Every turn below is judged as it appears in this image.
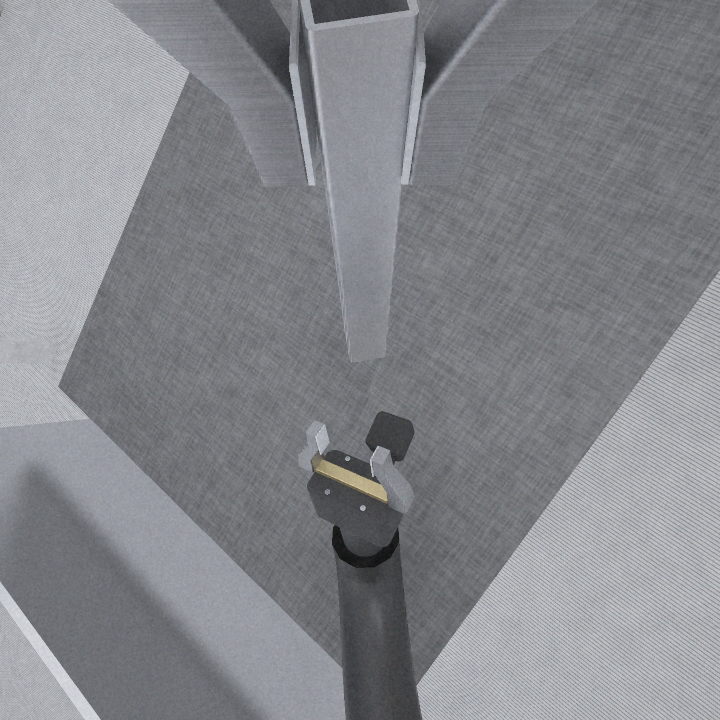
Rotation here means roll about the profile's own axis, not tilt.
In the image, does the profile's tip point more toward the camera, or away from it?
Away
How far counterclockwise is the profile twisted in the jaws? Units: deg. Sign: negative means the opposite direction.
+9
